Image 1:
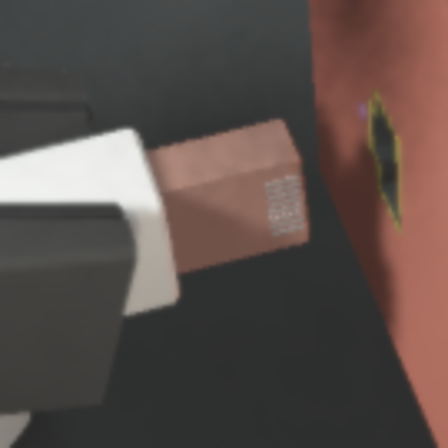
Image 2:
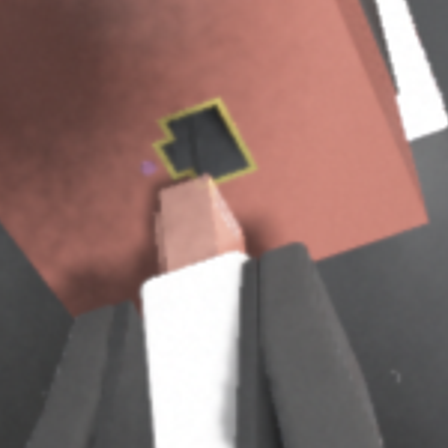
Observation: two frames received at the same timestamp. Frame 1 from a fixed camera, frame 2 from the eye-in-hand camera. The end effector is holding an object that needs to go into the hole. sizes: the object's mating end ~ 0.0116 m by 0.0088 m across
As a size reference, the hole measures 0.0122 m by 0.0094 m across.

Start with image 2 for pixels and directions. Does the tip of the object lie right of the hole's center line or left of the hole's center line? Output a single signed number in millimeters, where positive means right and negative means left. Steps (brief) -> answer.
Tip at (201,210), hole at (208,145)
Gap along the axis ≈ 9.2 mm
Pushed straight in, it lands at (195,161)
Its miss has a component of 14.6 px left
Scale that way ≈ 7.64 px/mm
Offset = 14.6 / 7.64 = 1.9 mm
=> -1.9

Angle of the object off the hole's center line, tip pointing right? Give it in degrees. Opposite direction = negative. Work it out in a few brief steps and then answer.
Tip at (201,210)
30 mm back along its center line: (224,397)
If it were straight, that would be at (222,393)
The difference has a component of 2.3 px right
At about 8.65 px/mm, that's 2.3 / 8.65 = 0.3 mm
Its rear end leans asin(0.3 / 30) = 1° that way, so its tip points left
=> -1

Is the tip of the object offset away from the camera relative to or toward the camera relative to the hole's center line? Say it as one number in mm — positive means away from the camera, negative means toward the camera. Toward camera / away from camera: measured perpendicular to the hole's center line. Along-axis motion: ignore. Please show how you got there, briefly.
Image 2: tip at (201,210), hole at (208,145)
Image 1: tip at (297,179), hole at (388,163)
Let g be the gap along the axis, d the offset away from image 2's camera, and s the offset to the right in image 2
s ≈ -1.9 mm
In image 2 it looks 8.1 mm out along the axis: 0.67 g + 0.74 d + 0.01 s = 8.1
In image 1 it looks 9.6 mm out along the axis: 0.98 g + 0.18 d - 0.1 s = 9.6
Solving: g = 9.1 mm, d = 2.7 mm
=> 2.7

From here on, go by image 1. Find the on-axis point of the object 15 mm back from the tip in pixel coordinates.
(158,214)

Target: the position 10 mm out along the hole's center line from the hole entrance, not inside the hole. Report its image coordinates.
(295,184)

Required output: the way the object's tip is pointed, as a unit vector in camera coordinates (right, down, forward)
[0.96, -0.25, 0.14]

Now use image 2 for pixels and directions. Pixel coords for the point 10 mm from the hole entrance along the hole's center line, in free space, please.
(215,198)

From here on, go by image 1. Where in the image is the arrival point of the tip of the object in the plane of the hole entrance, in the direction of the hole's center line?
(381,160)
